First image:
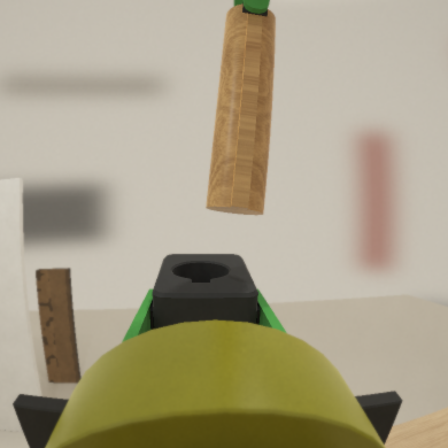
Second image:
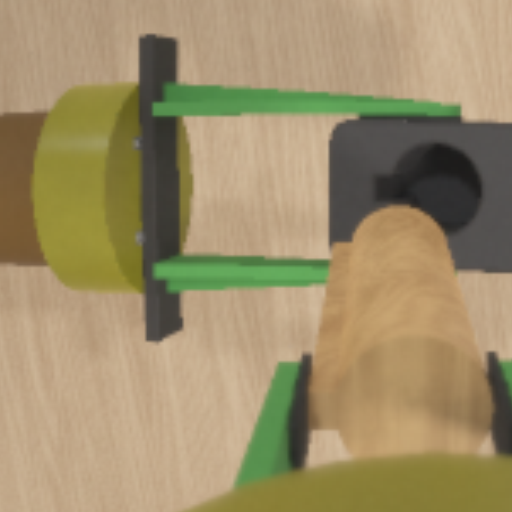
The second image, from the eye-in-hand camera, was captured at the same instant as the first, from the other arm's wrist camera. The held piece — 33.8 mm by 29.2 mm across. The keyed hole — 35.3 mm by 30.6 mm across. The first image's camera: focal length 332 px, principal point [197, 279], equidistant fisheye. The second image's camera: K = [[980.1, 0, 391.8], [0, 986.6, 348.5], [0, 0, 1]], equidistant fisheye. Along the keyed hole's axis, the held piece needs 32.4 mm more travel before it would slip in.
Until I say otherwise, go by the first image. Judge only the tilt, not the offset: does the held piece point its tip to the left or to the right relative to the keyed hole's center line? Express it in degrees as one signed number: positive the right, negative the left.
-5
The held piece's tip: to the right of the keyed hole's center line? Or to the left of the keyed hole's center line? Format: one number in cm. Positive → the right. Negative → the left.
1.71
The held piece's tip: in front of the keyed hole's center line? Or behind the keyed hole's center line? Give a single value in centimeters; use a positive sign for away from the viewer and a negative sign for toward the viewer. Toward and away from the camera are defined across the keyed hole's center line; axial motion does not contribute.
-0.39
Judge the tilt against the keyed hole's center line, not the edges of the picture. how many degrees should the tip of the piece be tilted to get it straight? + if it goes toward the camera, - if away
-13°
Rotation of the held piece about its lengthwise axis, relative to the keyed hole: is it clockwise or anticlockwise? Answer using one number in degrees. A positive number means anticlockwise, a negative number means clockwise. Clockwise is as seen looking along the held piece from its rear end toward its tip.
0
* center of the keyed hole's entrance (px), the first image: [200, 269]
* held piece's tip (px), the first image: [234, 210]
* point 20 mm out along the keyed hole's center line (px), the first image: [200, 232]
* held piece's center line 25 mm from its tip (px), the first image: [239, 163]
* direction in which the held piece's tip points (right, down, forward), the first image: [-0.10, 0.99, 0.11]
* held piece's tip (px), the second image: [398, 254]
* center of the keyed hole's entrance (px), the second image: [434, 190]
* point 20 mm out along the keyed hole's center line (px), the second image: [423, 194]
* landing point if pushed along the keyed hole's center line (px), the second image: [418, 241]
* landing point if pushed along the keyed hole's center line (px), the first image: [232, 271]
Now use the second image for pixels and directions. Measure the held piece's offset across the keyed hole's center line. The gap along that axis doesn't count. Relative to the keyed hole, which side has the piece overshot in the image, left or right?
Left
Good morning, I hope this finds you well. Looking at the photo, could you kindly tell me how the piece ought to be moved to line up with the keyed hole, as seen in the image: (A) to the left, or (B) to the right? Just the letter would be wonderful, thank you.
B
